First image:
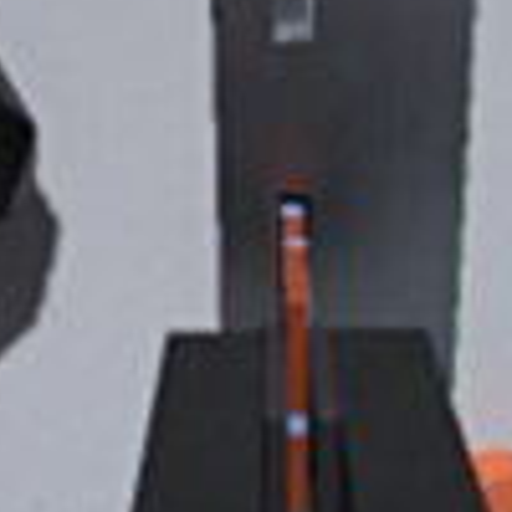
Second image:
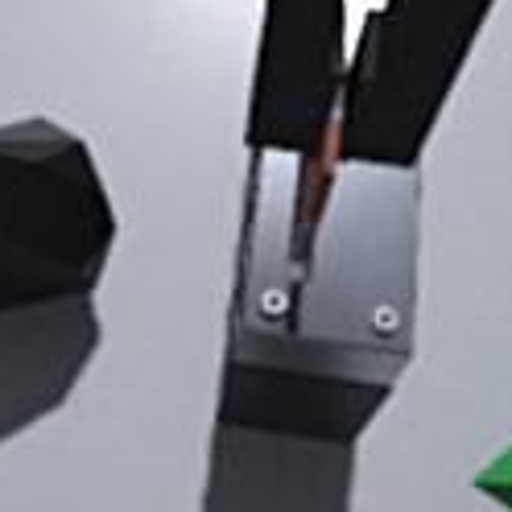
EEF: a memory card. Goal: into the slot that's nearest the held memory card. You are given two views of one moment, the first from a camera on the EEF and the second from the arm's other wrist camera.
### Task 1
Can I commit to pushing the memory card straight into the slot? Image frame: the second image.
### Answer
Yes. It's lined up and straight, so push it straight in.
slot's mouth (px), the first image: (292, 298)
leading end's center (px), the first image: (291, 302)
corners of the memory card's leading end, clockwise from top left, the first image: (282, 206), (300, 206), (299, 392), (283, 392)
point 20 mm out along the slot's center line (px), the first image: (297, 359)
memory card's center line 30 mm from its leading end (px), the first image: (296, 404)
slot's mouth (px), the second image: (304, 215)
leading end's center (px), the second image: (305, 205)
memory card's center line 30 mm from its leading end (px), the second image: (333, 113)
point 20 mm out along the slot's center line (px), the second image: (322, 159)
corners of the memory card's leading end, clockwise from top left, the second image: (305, 148), (317, 150), (305, 266), (293, 265)
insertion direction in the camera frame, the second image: [0.00, 0.45, 0.89]
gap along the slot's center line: 2.9 mm
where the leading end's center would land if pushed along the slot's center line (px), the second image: (303, 213)
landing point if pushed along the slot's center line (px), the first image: (290, 295)
